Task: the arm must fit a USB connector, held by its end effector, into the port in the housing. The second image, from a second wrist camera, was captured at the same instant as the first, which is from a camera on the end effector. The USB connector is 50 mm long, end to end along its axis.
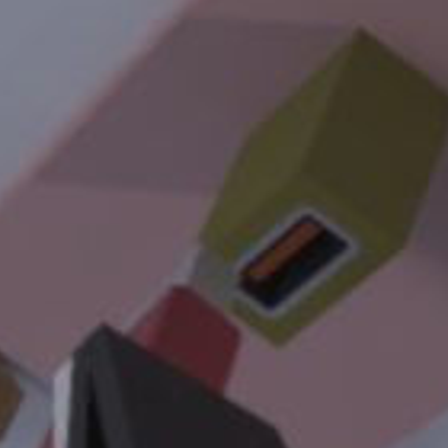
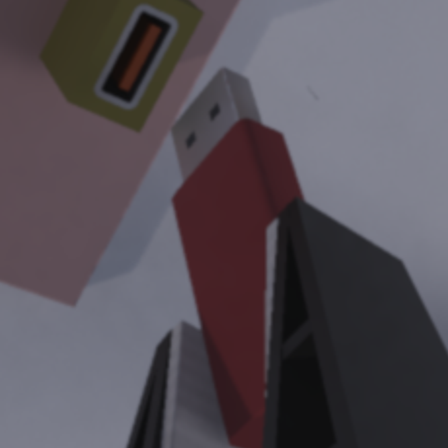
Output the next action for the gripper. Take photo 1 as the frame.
Tilt the USB connector's back end 21° farther from the camera, pivoting on its tip. Shift the USB connector 7.2 mm right and 1.8 mm farther from the camera. Then push it straight in.
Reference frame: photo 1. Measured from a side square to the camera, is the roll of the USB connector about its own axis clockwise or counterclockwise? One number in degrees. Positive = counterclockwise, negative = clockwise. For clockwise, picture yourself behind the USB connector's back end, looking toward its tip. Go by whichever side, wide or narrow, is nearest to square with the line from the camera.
-20
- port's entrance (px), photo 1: (288,263)
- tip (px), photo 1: (176,305)
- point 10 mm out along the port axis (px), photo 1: (254,342)
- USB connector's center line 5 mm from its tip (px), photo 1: (166,331)
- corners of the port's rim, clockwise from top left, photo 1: (227,281), (307,212), (351,245), (270,312)
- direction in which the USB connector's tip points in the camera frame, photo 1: [0.21, -0.46, 0.86]
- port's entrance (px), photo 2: (136,57)
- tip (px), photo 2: (208,103)
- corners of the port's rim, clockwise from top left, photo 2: (141,9), (172,24), (130,104), (99,90)
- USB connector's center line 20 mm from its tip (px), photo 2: (238,211)
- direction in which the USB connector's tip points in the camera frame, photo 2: [-0.21, -0.71, 0.67]
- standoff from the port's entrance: 11.3 mm
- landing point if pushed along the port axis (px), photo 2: (184,75)
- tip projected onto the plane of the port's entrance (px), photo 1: (217,216)
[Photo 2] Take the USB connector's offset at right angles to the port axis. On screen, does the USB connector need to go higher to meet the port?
Yes
